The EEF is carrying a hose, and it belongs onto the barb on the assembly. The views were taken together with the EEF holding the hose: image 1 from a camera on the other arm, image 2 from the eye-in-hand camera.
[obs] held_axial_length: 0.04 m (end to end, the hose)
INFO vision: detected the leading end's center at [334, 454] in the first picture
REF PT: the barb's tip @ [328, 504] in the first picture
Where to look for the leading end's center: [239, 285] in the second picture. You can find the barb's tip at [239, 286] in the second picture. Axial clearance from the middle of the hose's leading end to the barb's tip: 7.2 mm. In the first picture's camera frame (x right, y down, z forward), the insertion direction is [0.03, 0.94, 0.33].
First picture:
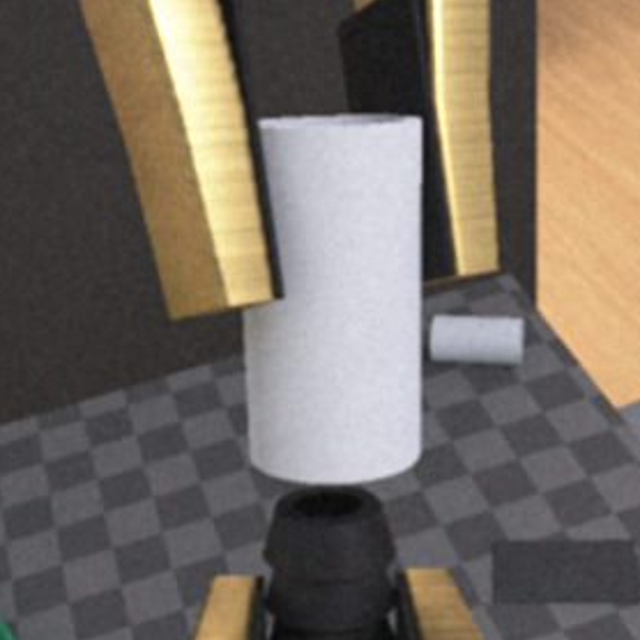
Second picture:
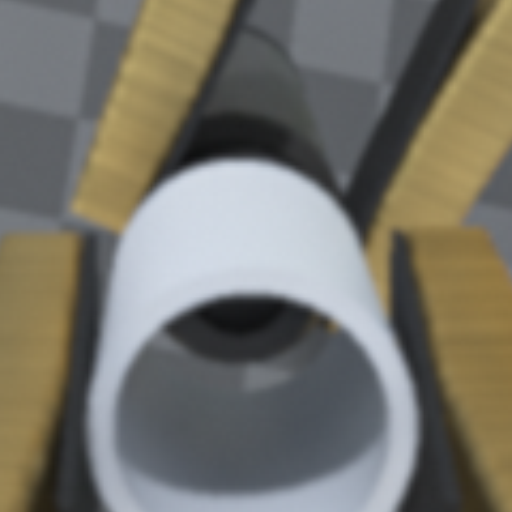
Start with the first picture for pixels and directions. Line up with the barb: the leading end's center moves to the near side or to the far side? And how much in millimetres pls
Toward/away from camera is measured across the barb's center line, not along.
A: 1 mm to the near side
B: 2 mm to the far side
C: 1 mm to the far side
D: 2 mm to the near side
B
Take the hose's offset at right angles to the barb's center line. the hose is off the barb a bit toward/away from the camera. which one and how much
toward, 2 mm
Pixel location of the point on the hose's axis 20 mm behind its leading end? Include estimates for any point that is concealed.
[331, 295]
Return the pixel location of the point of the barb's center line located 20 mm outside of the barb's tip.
[324, 351]
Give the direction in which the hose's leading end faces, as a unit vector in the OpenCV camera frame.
[0.03, 0.94, 0.33]
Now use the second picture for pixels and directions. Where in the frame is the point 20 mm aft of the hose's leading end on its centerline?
[244, 348]
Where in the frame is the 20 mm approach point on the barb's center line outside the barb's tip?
[244, 346]
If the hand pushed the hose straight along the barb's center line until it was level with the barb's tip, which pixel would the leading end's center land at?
[237, 266]
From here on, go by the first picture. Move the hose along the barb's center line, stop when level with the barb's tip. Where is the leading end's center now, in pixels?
[336, 508]
